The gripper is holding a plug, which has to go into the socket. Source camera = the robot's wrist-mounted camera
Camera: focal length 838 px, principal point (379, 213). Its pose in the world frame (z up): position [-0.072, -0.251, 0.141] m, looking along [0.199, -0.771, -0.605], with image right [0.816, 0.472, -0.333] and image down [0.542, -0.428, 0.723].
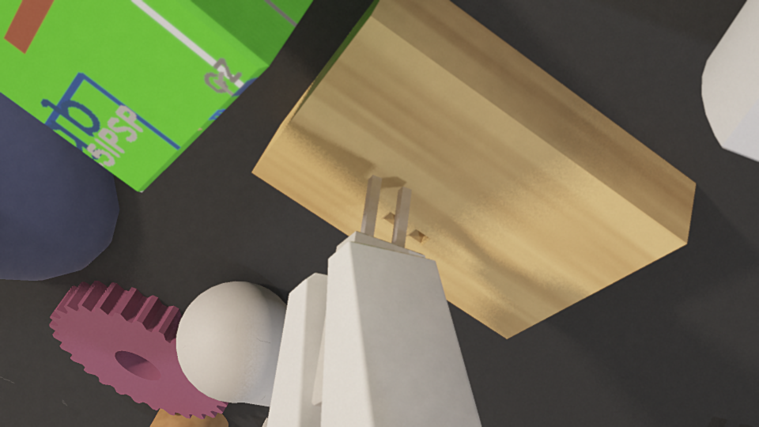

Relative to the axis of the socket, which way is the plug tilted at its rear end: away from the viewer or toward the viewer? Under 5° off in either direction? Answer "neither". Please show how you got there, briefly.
If it were straight, the plug would be seen about 51° from end-on
It's seen about 59° from end-on
Its rear end leans 59 - 51 = 8° away from the viewer, so its tip points toward the viewer
Final answer: Away
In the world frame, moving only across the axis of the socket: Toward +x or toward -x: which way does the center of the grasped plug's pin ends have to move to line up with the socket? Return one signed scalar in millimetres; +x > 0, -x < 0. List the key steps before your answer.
Move to the right ≈ 5.0 mm, along [0.96, 0.27, 0.00]
Move away from the viewer ≈ 11.6 mm, along [0.27, -0.96, 0.00]
x: 5.0 × 0.96 + 11.6 × 0.27 = 7.9 mm
Final answer: 7.9
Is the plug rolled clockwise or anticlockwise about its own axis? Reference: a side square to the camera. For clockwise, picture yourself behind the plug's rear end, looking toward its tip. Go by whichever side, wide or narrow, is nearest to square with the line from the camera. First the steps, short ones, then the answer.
Across its tip, its midline runs from (370, 176) to (409, 191)
Square to the camera, that would run from (368, 181) to (412, 187)
So it's rolled about 25° clockwise
Final answer: Clockwise
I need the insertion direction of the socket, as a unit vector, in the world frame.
[0.00, 0.00, -1.00]
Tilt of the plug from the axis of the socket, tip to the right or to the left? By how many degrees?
14° left
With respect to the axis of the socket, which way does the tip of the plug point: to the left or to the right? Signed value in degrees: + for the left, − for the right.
14
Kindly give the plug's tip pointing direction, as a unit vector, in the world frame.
[-0.28, 0.06, -0.96]
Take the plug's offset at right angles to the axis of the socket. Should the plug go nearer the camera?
No
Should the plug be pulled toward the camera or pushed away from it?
pushed
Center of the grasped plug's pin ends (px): (390, 184)
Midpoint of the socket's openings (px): (405, 229)
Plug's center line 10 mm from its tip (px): (382, 243)
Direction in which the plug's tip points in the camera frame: [0.12, -0.87, 0.48]
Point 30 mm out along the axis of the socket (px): (338, 386)
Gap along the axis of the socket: 2.2 mm
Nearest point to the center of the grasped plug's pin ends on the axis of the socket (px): (401, 239)
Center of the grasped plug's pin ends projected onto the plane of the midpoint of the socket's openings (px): (395, 173)
